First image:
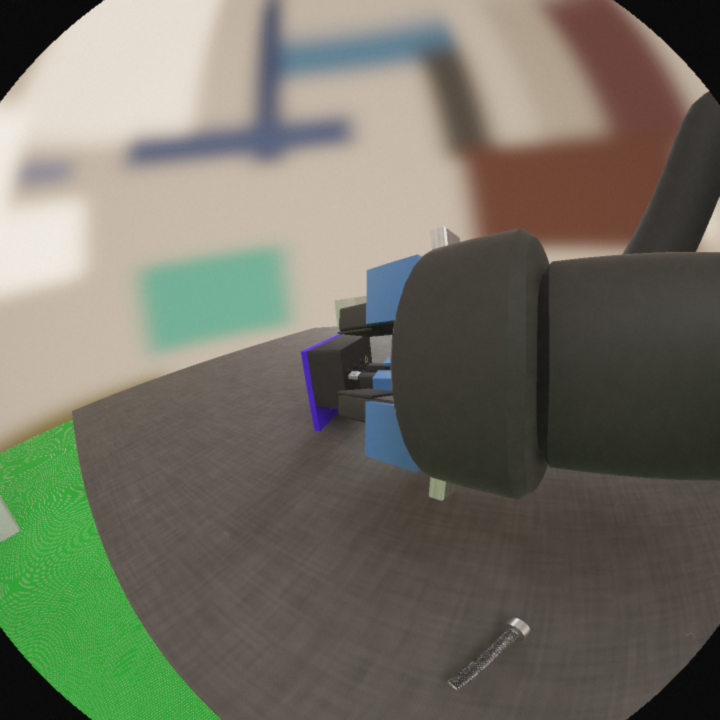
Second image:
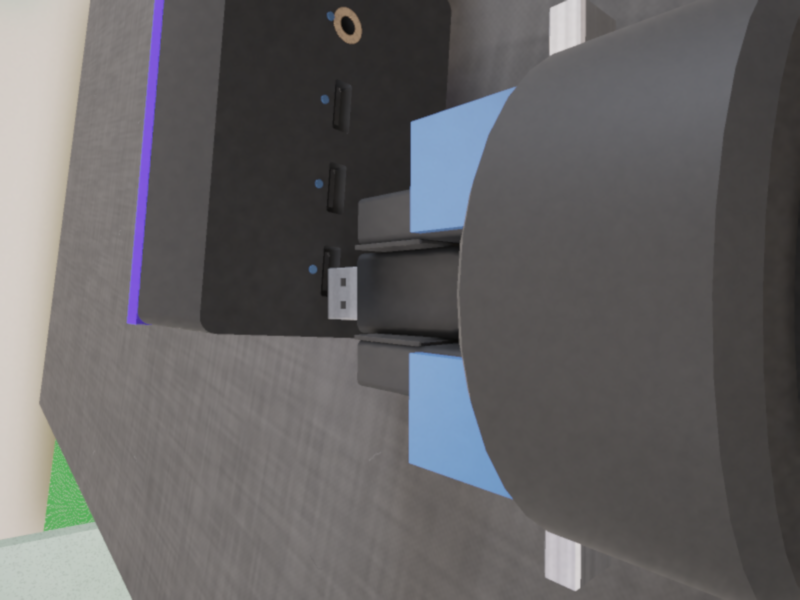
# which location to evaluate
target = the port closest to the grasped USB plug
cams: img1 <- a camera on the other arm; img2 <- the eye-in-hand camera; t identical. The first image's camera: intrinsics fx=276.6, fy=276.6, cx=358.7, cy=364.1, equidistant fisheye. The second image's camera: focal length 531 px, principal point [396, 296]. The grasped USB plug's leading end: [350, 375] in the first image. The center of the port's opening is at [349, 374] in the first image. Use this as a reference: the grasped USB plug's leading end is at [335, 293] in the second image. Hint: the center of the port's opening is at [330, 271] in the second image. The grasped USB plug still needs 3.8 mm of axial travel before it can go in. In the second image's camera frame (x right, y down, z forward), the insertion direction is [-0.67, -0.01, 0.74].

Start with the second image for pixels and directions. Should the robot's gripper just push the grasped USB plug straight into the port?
No. Tilt the grasped USB plug's back end 4 degrees closer to the camera, pivoting on its leading end. Twist it 4 degrees clockwise, as seen from its back end. Move the grasped USB plug 5.4 mm up in the image and 1.5 mm farther from the camera. Then push it straight in.
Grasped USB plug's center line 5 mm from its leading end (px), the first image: [354, 375]
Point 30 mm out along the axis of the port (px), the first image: [374, 374]
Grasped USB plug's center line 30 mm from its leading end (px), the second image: [429, 292]
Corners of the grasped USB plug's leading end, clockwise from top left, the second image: [327, 268], [342, 269], [342, 318], [327, 318]
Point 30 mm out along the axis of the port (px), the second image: [414, 268]
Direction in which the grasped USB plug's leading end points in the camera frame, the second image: [-0.72, 0.00, 0.69]
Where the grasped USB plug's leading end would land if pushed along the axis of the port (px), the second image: [326, 293]
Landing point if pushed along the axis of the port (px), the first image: [347, 375]
